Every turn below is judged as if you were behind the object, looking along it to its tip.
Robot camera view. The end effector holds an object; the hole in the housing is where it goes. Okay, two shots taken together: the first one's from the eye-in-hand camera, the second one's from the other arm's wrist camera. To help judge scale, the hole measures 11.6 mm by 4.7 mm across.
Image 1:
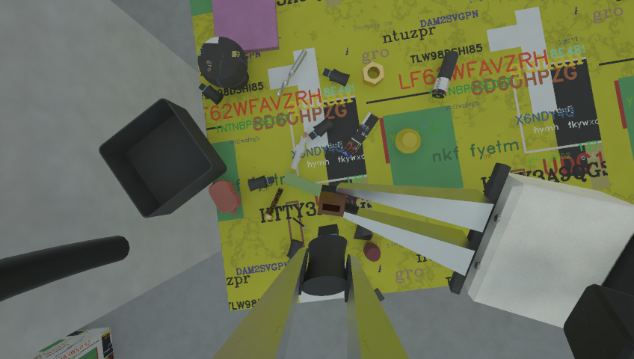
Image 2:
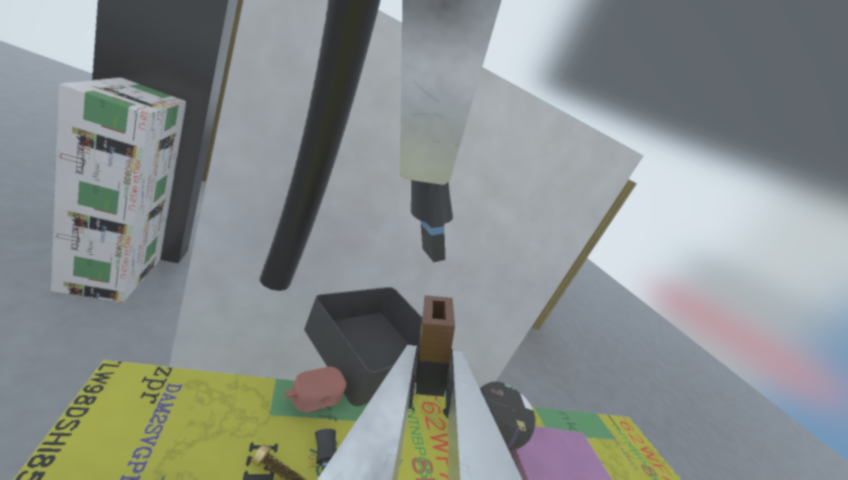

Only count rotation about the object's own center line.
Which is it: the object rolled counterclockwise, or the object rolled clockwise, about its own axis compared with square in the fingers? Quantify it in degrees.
counterclockwise, 20°
